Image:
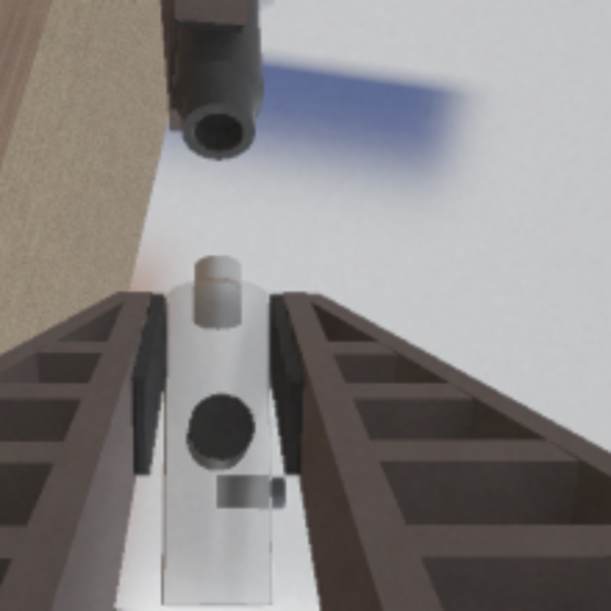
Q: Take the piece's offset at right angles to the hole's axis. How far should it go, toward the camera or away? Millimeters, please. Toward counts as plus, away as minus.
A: +3.8 mm
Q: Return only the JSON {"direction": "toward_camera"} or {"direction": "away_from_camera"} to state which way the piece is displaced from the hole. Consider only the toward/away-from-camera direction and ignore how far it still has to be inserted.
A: {"direction": "away_from_camera"}
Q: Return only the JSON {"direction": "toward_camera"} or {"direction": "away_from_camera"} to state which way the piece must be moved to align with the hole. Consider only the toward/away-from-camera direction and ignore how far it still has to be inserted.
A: {"direction": "toward_camera"}
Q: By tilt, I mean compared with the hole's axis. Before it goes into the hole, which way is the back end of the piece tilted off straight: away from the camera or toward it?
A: The back end is tilted 15° away from the camera.
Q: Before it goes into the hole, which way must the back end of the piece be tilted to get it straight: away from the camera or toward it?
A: The back end must be tilted 15° toward the camera.
